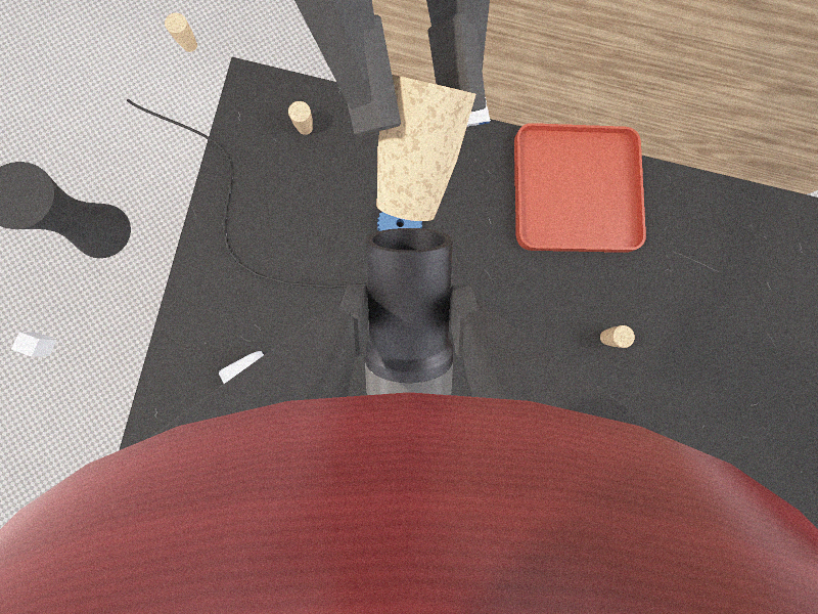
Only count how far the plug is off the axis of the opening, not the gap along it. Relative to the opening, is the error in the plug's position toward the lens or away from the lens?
Toward the lens
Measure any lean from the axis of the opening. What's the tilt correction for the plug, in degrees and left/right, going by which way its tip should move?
12° right
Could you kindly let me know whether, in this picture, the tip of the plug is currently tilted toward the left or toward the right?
The tip is tilted toward the left.
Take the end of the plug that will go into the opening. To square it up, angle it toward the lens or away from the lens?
Toward the lens
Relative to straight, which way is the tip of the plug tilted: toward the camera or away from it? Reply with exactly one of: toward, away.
away
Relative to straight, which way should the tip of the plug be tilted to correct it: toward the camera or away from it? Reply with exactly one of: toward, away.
toward
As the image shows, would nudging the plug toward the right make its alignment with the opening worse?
No
